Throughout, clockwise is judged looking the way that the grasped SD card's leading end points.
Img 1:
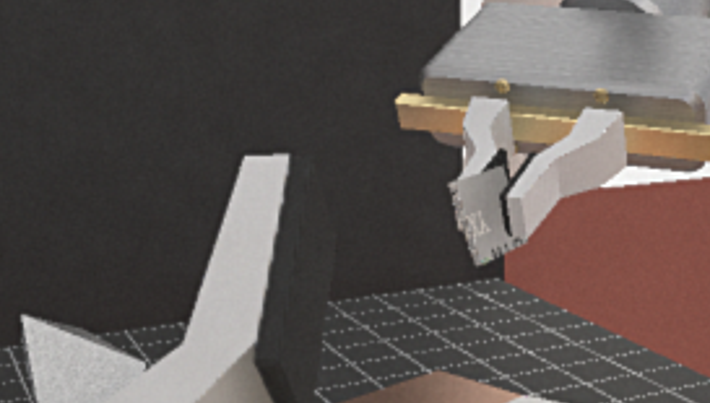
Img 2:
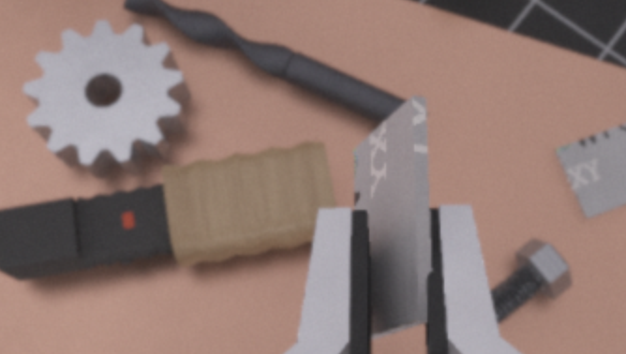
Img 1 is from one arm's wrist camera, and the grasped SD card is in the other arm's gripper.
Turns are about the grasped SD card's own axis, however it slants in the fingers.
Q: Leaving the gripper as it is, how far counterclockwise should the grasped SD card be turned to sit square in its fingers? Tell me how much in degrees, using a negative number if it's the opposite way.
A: 23
